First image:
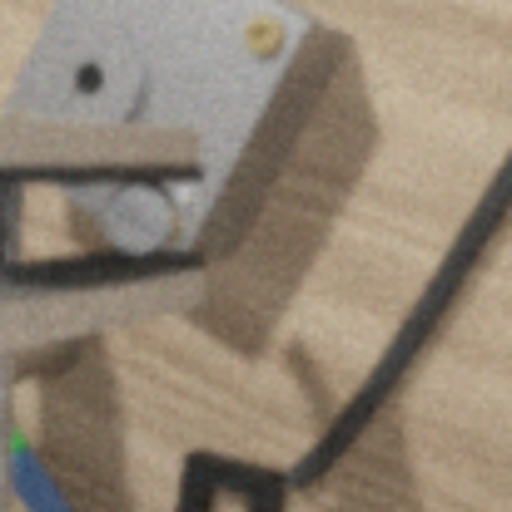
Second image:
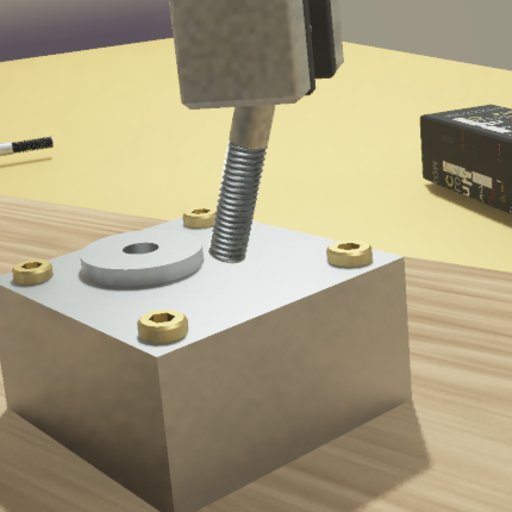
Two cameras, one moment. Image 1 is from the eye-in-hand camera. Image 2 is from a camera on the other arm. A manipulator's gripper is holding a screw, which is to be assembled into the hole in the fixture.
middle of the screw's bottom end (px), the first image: [183, 200]
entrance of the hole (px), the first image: [88, 78]
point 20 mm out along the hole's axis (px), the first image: [21, 70]
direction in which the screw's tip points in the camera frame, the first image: [0.13, -0.04, 0.99]
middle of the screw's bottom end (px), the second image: [226, 255]
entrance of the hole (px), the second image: [140, 248]
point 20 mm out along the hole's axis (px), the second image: [126, 127]
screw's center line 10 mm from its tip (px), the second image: [239, 185]
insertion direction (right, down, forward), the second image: [0.13, 0.97, 0.20]
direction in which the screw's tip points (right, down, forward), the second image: [-0.10, 0.93, 0.36]
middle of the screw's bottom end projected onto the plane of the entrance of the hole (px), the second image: [231, 303]
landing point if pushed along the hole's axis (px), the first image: [201, 199]

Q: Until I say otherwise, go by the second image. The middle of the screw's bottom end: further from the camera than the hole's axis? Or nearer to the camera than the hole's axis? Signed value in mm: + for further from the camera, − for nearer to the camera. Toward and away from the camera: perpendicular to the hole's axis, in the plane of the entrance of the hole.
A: -27

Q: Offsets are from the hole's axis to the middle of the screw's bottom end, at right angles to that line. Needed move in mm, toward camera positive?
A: -27 mm

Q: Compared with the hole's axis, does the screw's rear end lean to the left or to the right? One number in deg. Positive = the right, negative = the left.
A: 14

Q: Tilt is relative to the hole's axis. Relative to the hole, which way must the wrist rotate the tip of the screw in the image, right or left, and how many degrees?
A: Right, 14 degrees

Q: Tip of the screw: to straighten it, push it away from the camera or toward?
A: Toward

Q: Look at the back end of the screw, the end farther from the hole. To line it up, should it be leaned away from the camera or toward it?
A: Away

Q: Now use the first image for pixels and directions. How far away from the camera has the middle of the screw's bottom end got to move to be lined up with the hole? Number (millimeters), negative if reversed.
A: 22

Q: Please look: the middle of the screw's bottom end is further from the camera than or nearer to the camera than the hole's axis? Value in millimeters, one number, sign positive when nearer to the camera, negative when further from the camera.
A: 22

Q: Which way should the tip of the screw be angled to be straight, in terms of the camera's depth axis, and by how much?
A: Toward the camera, 16°

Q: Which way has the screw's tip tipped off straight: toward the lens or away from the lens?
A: Away from the lens, by 16°.
